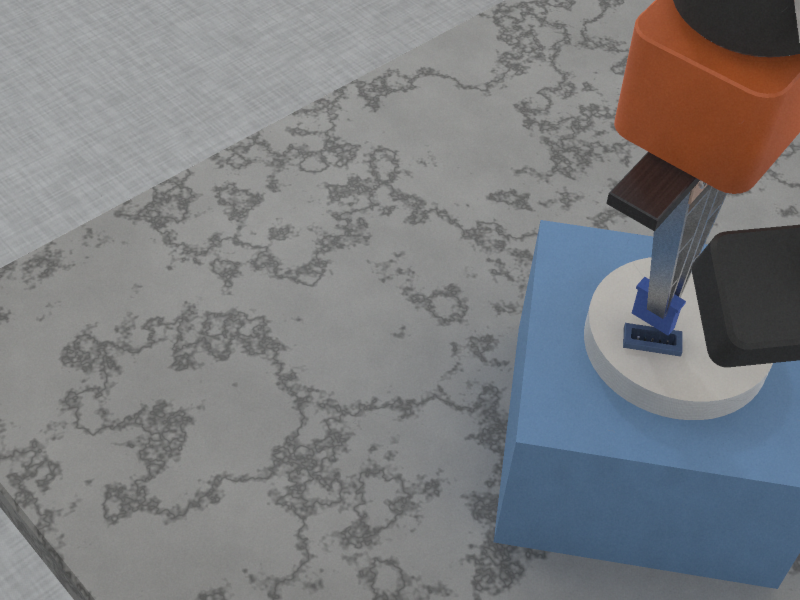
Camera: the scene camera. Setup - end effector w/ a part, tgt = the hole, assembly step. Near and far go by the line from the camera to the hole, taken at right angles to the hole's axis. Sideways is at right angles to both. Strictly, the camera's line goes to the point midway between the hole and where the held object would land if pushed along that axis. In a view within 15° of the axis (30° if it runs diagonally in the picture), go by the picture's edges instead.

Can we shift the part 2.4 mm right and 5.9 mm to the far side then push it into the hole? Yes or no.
No. That move goes the wrong way. Tilt the part's back end 5 degrees to the far side, pivoting on its lower end. Twist it 30 degrees counterclockwise, as seen from its back end. Move the part 2.4 mm right and 5.9 mm to the near side. Then guide it straight in.
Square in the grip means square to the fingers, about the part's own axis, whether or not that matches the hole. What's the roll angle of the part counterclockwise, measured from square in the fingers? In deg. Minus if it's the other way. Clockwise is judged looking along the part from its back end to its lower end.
0
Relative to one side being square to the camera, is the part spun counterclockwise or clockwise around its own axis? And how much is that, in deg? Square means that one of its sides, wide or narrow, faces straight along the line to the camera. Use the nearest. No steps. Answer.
Clockwise, 19 degrees
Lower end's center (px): (653, 320)
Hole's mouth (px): (653, 336)
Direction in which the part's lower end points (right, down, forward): [-0.01, 0.59, 0.81]
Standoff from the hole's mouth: 2.7 mm
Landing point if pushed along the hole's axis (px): (651, 324)
